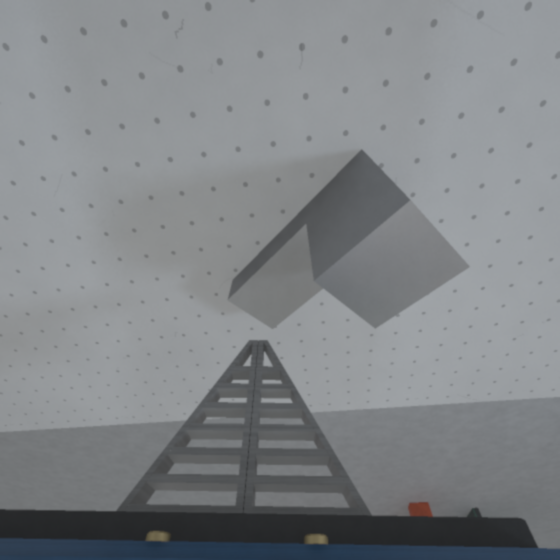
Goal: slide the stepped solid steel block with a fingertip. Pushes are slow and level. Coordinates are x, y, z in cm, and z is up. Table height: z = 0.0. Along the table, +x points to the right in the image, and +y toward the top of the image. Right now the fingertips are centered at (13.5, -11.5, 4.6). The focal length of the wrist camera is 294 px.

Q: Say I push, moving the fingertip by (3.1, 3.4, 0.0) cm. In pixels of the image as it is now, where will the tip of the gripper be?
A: (348, 274)

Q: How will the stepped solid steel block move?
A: It slides along with almost no turn.
